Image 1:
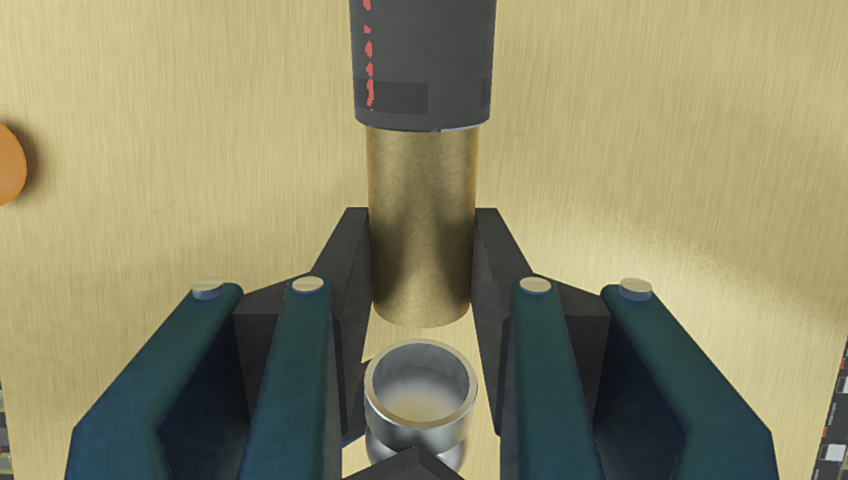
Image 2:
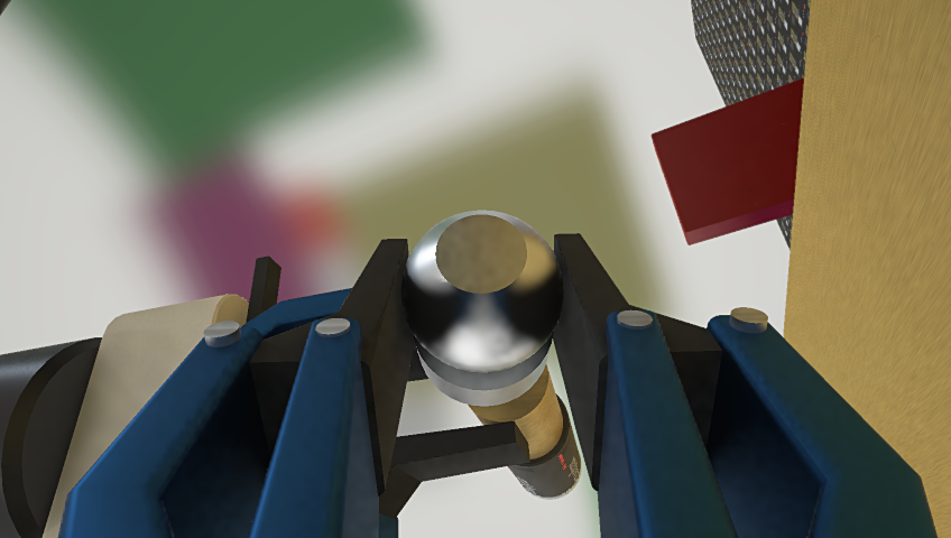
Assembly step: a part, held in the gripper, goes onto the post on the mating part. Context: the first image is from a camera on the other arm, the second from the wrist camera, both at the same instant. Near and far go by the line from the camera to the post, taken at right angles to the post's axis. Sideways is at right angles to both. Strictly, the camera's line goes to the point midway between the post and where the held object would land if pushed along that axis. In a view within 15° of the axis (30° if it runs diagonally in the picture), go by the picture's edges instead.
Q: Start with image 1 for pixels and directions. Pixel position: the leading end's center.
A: (421, 379)
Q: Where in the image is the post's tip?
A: (421, 300)
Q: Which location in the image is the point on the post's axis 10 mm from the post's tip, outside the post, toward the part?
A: (421, 334)
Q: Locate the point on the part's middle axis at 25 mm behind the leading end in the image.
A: (417, 434)
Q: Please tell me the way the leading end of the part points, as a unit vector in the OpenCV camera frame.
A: [0.04, -0.81, -0.59]
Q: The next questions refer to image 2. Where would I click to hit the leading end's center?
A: (483, 342)
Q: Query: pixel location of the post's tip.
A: (503, 377)
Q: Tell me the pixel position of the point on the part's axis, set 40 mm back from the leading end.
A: (481, 254)
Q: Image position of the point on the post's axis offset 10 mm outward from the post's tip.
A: (496, 363)
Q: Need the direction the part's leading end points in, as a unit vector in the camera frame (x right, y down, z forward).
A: [0.03, 0.48, 0.88]
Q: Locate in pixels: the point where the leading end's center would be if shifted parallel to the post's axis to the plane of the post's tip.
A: (501, 377)
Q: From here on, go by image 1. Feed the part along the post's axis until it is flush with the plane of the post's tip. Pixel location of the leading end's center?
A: (421, 301)
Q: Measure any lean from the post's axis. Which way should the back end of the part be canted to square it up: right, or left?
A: It should be canted right.
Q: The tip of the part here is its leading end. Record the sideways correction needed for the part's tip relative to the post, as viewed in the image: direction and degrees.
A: Left, 2°
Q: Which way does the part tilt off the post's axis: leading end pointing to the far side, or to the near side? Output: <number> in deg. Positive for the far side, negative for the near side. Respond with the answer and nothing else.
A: -11
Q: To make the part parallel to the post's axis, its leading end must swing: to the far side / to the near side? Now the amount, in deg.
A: Far side, 11°
